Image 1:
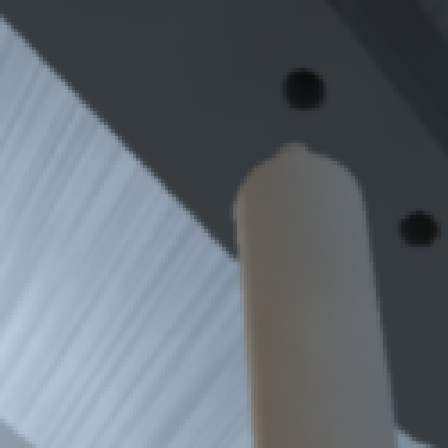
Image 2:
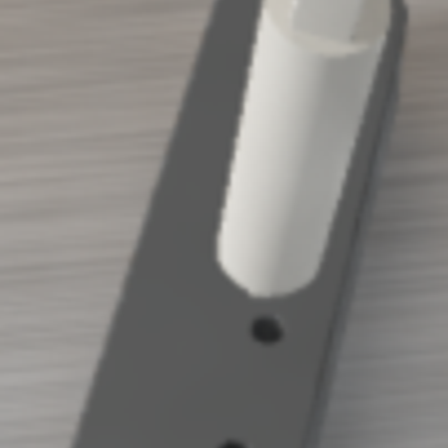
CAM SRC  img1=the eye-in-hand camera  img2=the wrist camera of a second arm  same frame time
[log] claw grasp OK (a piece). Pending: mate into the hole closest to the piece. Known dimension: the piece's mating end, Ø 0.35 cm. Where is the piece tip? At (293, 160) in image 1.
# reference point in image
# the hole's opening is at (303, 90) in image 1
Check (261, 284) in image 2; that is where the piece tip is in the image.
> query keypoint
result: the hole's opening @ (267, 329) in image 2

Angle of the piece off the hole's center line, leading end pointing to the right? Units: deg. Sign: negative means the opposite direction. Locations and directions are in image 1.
-10
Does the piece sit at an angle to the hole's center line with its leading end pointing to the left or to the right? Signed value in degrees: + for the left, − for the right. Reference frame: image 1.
10
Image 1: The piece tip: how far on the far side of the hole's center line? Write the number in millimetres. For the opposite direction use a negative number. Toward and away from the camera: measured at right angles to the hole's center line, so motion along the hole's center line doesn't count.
1
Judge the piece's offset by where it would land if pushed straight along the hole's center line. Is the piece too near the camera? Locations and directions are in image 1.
No
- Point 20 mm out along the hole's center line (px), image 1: (279, 233)
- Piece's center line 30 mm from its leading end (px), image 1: (320, 402)
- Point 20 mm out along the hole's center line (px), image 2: (272, 209)
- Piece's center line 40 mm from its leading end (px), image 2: (319, 43)
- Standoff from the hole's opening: 9 mm
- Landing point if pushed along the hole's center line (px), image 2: (259, 334)
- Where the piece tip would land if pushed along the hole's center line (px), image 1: (303, 101)
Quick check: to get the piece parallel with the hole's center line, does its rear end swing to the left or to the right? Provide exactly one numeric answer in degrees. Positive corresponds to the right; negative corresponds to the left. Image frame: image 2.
-6
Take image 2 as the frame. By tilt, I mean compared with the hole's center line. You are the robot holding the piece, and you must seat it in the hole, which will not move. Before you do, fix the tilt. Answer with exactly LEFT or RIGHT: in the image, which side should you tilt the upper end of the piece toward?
LEFT
